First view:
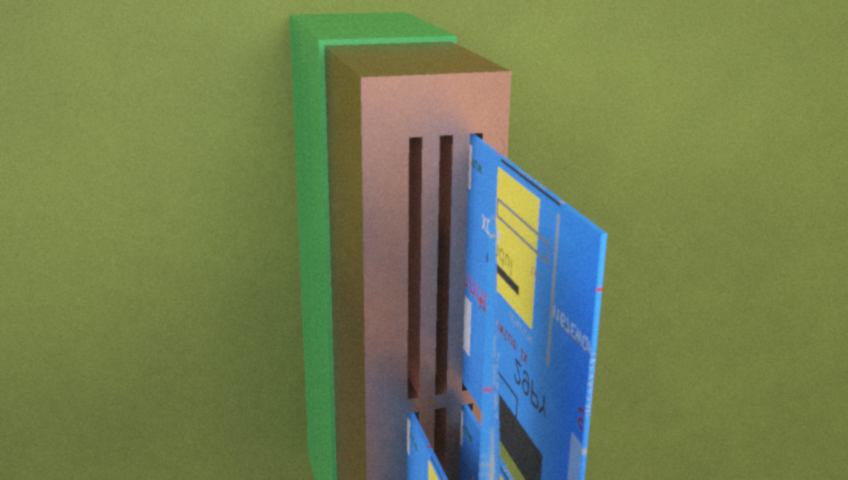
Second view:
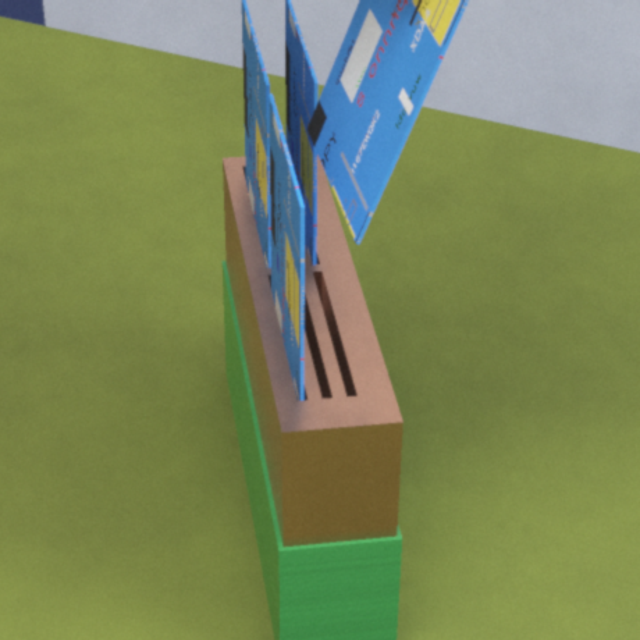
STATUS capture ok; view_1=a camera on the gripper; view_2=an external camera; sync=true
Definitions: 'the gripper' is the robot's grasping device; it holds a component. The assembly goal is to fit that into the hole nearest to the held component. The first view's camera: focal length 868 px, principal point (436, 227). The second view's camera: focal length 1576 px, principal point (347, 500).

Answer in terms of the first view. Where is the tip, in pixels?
(495, 379)
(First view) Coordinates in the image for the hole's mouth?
(414, 275)
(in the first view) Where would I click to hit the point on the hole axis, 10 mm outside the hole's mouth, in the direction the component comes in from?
(429, 296)
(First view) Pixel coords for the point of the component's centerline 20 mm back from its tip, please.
(494, 460)
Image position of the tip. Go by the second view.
(331, 184)
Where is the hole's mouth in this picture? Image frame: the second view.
(333, 330)
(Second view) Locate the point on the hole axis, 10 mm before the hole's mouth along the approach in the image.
(334, 296)
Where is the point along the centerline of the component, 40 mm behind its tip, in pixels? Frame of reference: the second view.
(398, 27)
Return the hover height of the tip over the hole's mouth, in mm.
41.4 mm
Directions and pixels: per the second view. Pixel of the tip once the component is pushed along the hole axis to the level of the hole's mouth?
(329, 331)
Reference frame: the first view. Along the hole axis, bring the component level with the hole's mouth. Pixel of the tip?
(420, 273)
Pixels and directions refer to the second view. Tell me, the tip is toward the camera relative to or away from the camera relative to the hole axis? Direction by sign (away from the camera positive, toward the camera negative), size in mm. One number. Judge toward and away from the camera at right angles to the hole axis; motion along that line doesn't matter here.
-0.4
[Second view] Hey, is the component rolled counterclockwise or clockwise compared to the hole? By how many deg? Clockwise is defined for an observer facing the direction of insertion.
counterclockwise, 3°
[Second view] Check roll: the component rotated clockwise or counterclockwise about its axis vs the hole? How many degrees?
counterclockwise, 3°
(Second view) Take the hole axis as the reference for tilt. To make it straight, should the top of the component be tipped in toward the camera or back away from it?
It should be tipped 5 degrees in toward the camera.
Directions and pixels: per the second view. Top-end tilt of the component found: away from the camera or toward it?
The top end is tilted 5° away from the camera.
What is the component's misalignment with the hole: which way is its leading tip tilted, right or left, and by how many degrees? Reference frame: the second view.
Left, 21 degrees
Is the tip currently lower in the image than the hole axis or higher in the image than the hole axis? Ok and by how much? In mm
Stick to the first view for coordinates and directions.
higher, 0.2 mm
